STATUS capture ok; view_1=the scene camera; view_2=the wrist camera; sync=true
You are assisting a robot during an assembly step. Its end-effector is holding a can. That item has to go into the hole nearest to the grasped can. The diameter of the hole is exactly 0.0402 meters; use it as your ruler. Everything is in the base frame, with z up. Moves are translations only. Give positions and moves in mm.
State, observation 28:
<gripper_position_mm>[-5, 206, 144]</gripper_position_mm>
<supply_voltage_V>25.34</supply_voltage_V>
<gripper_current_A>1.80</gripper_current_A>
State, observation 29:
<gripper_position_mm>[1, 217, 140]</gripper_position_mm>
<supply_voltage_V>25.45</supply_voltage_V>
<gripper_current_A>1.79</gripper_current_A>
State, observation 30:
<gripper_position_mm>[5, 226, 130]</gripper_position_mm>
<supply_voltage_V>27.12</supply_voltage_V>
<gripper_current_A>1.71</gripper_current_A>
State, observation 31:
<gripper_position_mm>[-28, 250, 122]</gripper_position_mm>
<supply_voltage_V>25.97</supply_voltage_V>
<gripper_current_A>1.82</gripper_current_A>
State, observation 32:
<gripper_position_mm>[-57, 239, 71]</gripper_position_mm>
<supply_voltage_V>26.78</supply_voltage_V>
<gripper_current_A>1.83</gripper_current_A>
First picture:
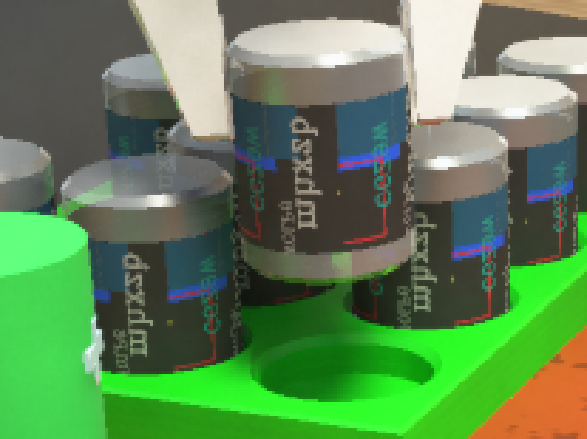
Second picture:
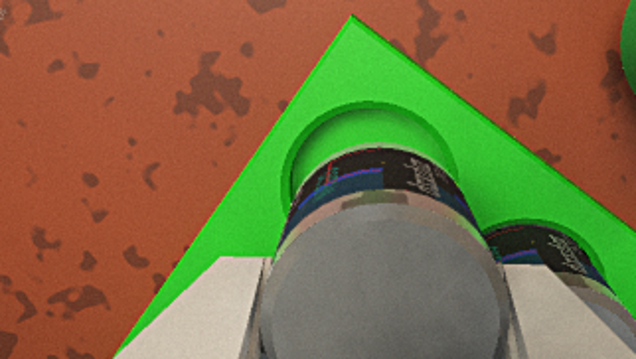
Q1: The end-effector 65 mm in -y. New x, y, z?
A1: [-57, 174, 71]
